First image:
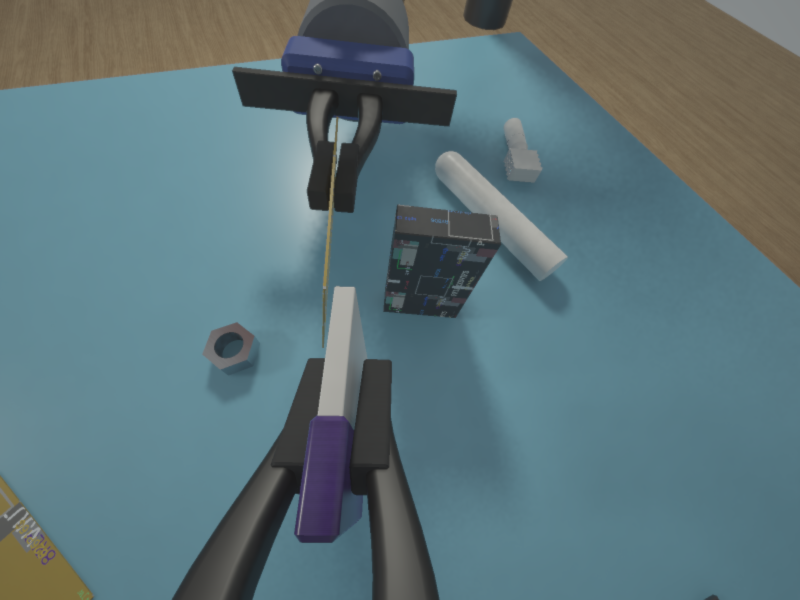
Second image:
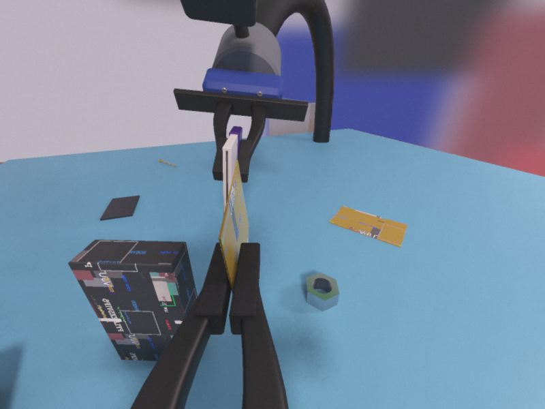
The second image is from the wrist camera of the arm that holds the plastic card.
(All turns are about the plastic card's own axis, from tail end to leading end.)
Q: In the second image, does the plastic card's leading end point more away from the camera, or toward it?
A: away
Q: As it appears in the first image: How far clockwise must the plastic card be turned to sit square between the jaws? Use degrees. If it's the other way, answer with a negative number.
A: -6
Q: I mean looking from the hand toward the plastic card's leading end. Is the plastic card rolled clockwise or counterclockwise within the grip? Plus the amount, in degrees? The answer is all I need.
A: counterclockwise, 6 degrees
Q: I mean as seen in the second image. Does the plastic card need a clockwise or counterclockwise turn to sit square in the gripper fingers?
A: clockwise
